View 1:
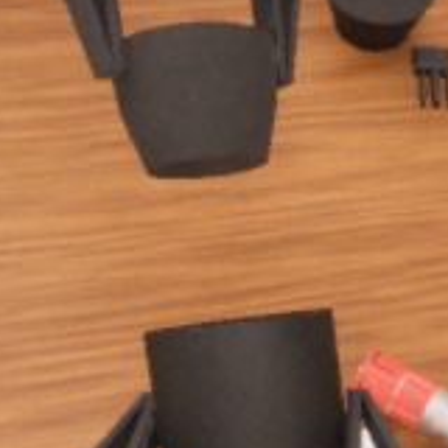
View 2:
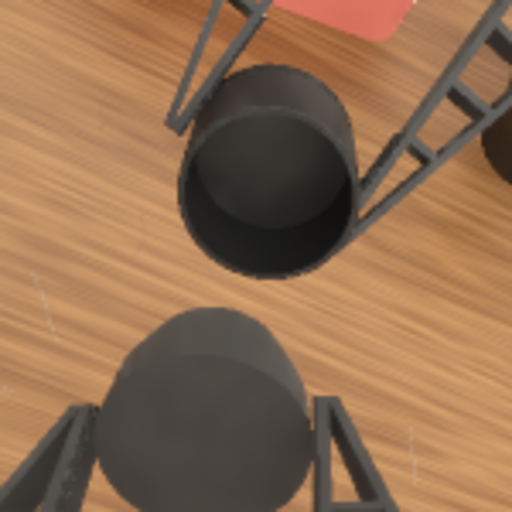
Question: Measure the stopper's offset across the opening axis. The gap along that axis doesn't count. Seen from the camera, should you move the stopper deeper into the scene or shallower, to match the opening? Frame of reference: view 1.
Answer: Shallower

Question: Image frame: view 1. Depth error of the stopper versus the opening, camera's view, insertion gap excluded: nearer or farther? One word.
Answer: farther

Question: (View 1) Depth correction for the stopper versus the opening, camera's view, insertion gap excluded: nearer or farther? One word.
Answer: nearer

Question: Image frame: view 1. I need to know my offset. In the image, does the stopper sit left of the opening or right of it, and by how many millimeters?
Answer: Left of it, 1.7 mm
